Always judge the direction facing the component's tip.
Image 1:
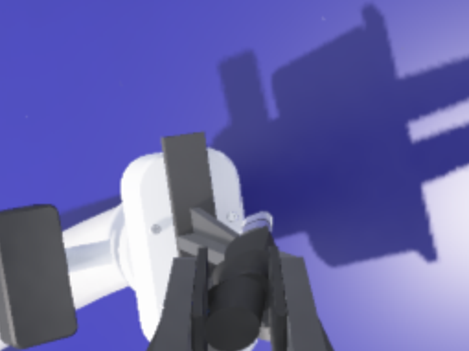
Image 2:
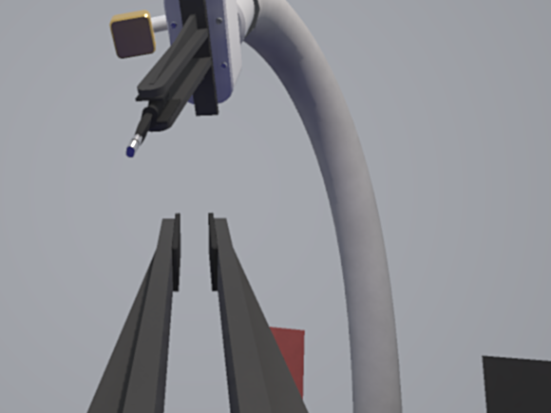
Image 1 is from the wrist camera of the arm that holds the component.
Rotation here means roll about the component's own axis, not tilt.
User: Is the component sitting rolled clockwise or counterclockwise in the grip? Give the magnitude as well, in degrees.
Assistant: 23 degrees clockwise
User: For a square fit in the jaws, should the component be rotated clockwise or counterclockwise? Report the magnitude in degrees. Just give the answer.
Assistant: 23 degrees counterclockwise
